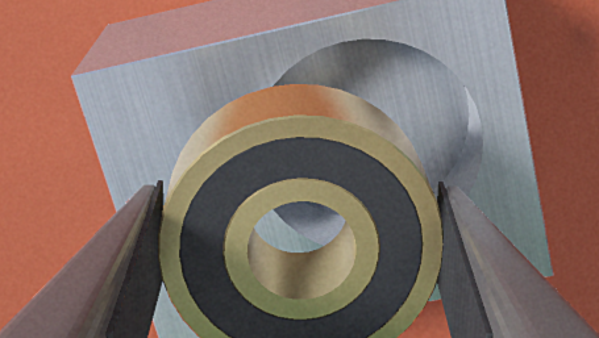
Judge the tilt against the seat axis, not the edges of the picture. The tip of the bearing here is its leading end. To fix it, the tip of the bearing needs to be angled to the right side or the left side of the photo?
It needs to be angled to the right side.

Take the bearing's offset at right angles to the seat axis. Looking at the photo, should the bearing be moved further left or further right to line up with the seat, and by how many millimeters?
Further right, 13 mm

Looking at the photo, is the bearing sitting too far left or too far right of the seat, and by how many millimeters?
Too far left, 13 mm
